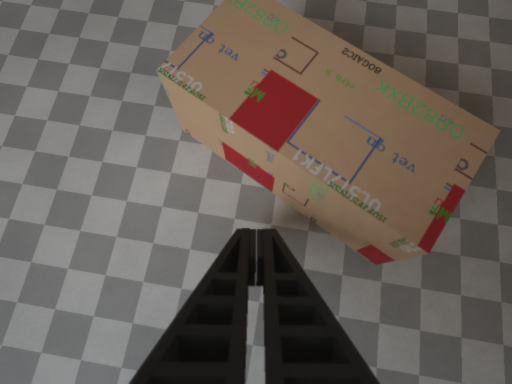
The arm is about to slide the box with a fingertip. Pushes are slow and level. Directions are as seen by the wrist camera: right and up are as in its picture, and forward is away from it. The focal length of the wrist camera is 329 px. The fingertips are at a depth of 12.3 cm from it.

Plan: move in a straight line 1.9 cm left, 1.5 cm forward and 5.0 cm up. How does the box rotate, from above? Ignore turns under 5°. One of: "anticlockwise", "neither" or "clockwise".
clockwise

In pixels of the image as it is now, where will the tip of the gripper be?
(210, 117)

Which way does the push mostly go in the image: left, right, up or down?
up

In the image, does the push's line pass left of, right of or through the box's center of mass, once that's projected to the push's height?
Left of it
